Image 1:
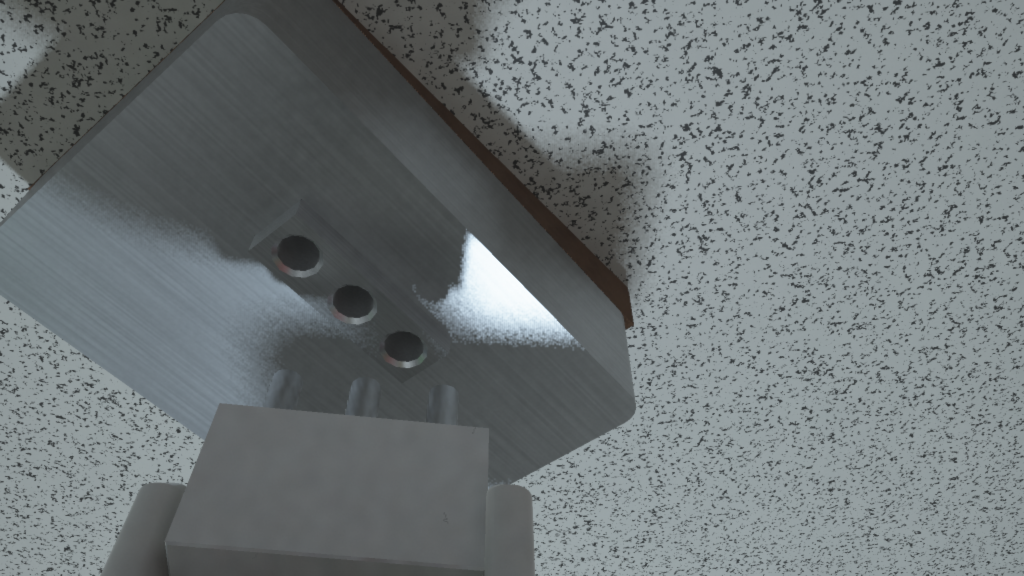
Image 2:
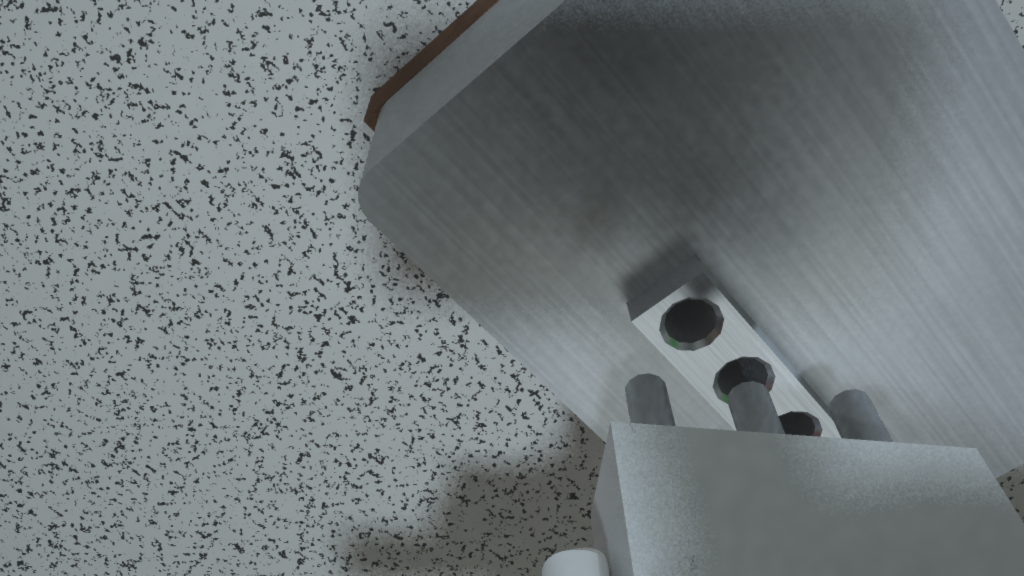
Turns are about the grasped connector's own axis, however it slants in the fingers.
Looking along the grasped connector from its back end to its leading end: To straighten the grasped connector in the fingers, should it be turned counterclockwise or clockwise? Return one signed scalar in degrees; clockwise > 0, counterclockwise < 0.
-6.8
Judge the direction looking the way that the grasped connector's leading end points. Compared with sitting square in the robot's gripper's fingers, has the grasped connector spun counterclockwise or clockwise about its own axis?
Clockwise
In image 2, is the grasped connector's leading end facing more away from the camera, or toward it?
Away
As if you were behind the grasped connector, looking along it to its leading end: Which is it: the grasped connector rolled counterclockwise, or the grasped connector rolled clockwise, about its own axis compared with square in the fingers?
Clockwise
